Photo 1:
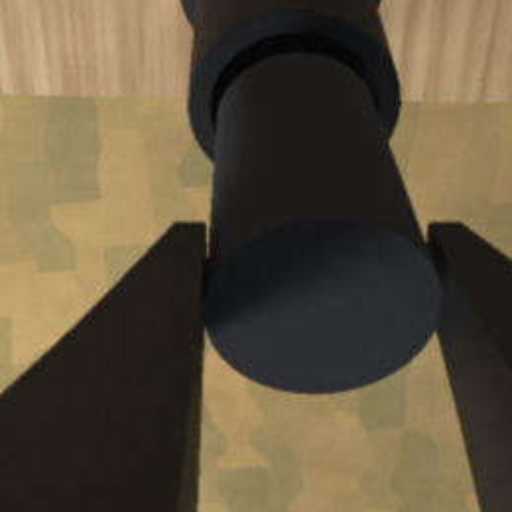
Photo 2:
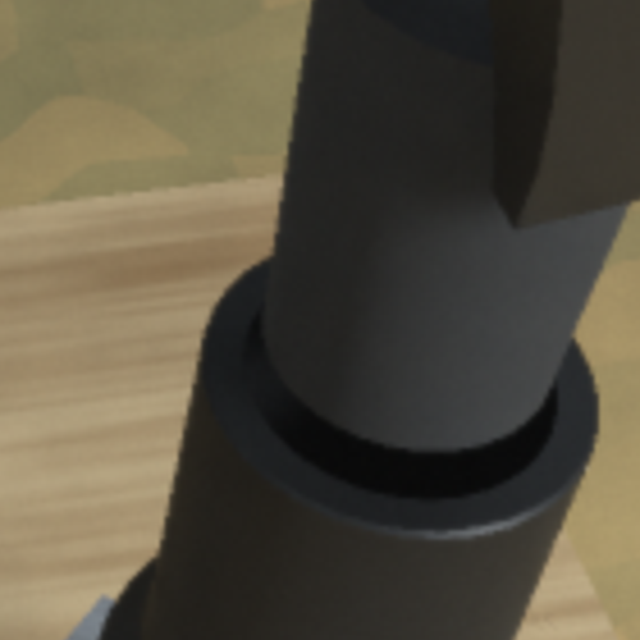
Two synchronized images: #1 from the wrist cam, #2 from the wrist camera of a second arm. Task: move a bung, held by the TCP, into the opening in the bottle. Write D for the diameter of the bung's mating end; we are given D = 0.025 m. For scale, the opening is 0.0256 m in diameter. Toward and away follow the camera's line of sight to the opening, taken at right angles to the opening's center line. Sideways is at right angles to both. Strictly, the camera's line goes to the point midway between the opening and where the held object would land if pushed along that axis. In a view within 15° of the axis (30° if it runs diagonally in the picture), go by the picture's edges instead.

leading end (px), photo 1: [295, 122]
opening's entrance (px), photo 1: [294, 108]
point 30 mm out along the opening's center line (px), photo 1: [306, 233]
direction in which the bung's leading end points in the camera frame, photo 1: [-0.02, -0.54, 0.84]
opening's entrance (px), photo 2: [399, 374]
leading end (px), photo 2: [407, 339]
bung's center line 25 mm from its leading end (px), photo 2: [473, 108]
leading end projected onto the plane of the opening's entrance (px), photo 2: [396, 375]
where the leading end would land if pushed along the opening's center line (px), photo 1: [294, 106]
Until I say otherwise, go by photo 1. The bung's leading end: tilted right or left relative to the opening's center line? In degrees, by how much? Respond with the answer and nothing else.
left, 1°
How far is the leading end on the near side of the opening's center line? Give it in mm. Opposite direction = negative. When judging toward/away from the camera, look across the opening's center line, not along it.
0.3
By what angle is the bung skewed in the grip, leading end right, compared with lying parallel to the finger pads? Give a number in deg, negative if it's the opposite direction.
-1
